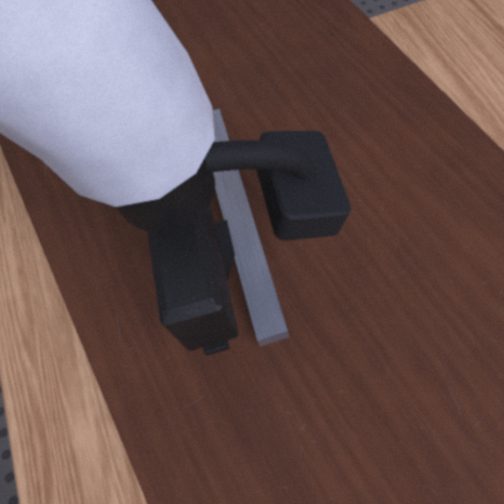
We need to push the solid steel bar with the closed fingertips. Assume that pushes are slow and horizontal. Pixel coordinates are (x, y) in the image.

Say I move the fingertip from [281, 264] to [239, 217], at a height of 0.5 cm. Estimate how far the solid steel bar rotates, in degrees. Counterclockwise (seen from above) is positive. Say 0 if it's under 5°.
-7
